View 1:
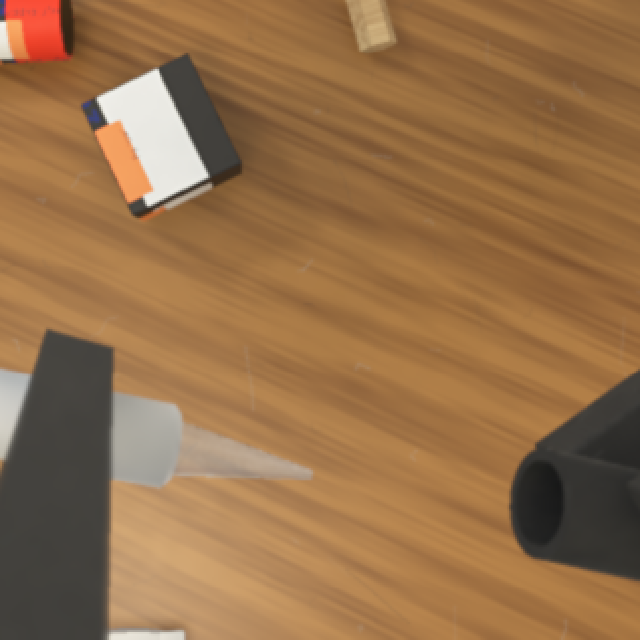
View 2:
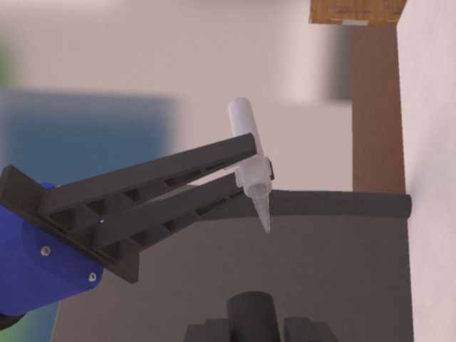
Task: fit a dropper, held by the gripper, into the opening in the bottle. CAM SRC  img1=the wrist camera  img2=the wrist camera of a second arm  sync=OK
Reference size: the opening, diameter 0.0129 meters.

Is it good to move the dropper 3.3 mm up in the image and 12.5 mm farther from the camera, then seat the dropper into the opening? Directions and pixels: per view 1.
Not yet. That move goes the wrong way. Move the dropper 3.3 mm up in the image and 12.5 mm closer to the camera. Then guide it straight in.
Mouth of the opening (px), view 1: (538, 502)
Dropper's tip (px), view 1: (310, 474)
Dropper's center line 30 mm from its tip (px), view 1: (132, 438)
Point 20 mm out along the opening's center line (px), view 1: (419, 475)
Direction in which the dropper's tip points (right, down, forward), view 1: [0.96, 0.24, 0.16]
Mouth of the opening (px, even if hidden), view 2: (249, 303)
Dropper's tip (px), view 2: (268, 232)
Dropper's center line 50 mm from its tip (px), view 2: (249, 150)
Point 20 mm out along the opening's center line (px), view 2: (243, 253)
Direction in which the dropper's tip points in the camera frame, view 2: [0.12, 0.70, -0.70]
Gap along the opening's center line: 32.8 mm
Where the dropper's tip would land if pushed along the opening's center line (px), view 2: (282, 307)
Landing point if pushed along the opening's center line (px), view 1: (494, 514)
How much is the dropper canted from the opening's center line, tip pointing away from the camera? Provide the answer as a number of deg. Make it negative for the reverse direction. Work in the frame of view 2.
-1
